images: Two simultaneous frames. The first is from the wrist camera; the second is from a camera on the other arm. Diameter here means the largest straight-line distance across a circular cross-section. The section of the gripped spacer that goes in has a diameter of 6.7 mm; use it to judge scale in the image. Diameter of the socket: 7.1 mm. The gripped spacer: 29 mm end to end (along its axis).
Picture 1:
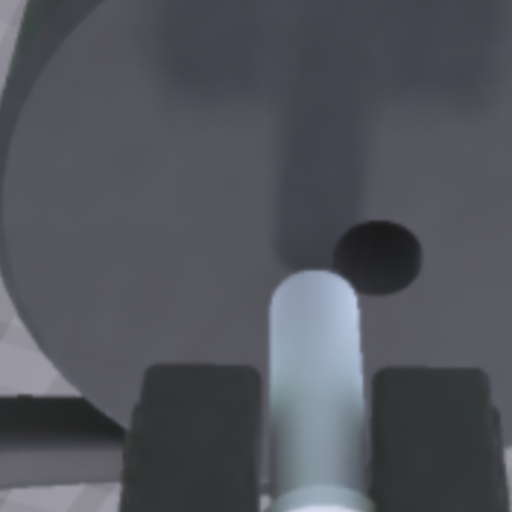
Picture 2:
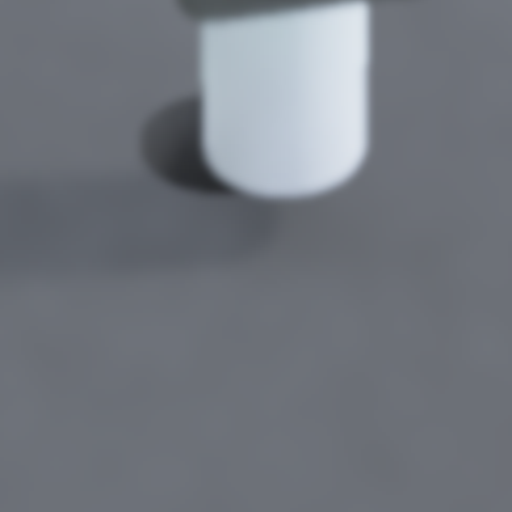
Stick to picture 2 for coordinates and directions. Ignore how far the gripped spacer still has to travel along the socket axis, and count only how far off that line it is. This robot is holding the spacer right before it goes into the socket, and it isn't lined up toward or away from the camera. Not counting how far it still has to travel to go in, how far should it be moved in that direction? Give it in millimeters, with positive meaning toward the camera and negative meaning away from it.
-4 mm
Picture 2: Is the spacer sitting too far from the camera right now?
No
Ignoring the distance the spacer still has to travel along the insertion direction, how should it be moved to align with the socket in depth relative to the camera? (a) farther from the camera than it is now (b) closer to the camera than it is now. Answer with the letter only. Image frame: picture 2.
a
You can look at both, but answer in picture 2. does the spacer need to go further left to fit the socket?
yes
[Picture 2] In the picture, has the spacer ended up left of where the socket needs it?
No
